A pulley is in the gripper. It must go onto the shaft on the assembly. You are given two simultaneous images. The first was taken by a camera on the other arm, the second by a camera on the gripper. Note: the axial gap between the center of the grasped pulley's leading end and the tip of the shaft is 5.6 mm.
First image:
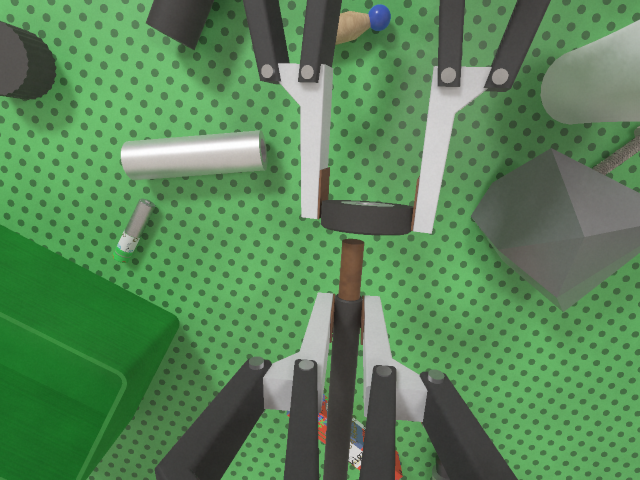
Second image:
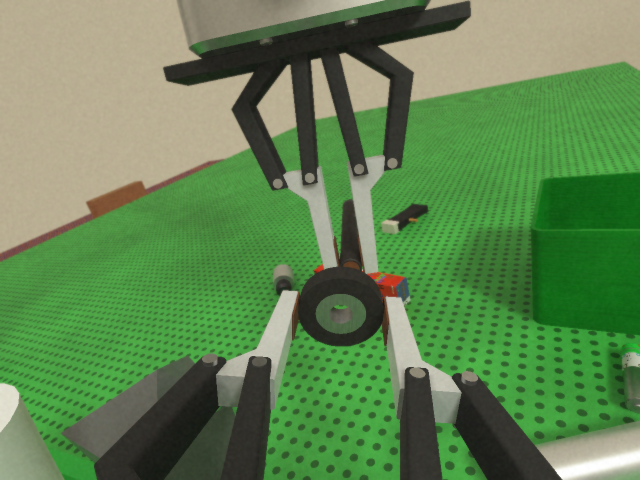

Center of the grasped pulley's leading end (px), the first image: (365,228)
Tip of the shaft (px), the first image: (353,241)
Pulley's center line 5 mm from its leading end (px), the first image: (366,215)
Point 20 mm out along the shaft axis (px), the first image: (357,190)
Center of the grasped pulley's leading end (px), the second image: (340,300)
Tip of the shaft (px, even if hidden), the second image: (350,293)
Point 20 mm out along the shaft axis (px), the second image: (351,318)
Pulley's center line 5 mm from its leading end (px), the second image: (340,307)
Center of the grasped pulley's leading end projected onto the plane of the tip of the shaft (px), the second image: (341,293)
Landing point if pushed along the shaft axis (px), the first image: (364,242)
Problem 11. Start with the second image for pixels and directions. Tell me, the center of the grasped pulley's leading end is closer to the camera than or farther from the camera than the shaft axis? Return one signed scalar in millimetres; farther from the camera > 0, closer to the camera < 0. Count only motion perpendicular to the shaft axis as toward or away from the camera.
0.4
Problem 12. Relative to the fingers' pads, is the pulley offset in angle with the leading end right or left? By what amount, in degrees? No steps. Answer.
Left, 2°
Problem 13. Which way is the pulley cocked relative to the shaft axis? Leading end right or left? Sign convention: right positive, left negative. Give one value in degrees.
-1
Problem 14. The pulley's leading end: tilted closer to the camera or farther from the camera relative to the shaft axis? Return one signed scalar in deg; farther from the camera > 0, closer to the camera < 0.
-5
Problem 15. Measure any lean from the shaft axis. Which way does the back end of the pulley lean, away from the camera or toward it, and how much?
Away from the camera, 5 degrees.
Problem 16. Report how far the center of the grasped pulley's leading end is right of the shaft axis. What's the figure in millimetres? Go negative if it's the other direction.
-4.3
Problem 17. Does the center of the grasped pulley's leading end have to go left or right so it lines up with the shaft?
Right
